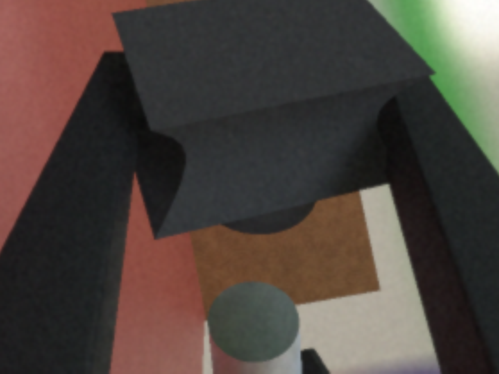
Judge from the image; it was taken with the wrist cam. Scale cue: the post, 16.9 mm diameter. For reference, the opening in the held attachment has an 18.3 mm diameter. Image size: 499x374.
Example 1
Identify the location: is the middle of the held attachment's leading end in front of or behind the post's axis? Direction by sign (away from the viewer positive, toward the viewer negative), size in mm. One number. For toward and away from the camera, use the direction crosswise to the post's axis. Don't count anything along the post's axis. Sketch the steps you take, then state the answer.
Leading end at x=253, y=182, post at x=253, y=319
Gap along the axis ≈ 29.8 mm
Pushed straight on, it lands at x=261, y=307
Its miss has a component of 11.4 px away from the viewer
Scale that way ≈ 4.71 px/mm
Offset = 11.4 / 4.71 = 2.4 mm
Final answer: 2.4
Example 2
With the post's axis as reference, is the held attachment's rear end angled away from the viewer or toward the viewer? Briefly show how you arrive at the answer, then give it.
Leading end at x=253, y=182
20 mm back along its center line: x=259, y=91
If it were straight, that would be at x=247, y=83
The difference has a component of 7.8 px toward the viewer
At about 3.64 px/mm, that's 7.8 / 3.64 = 2.1 mm
Its rear end leans asin(2.1 / 20) = 6° that way, so its leading end points away from the viewer
Final answer: Toward
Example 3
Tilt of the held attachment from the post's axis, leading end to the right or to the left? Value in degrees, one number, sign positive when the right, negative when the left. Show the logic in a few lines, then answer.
Leading end at x=253, y=182
20 mm back along its center line: x=259, y=91
If it were straight, that would be at x=247, y=83
The difference has a component of 11.6 px to the right
At about 6.32 px/mm, that's 11.6 / 6.32 = 1.8 mm
Its rear end leans asin(1.8 / 20) = 5° that way, so its leading end points to the left
Final answer: -5
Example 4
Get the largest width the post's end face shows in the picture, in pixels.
92 px
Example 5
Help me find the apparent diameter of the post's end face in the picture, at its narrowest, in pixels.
80 px
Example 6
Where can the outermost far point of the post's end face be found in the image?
x=250, y=281
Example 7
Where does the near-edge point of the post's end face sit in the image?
x=255, y=362
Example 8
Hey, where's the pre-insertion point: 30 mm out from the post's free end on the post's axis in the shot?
x=244, y=191
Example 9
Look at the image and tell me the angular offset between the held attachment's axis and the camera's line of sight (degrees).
43 degrees
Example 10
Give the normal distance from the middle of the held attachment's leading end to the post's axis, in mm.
3.0 mm
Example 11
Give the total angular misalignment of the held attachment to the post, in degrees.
8 degrees
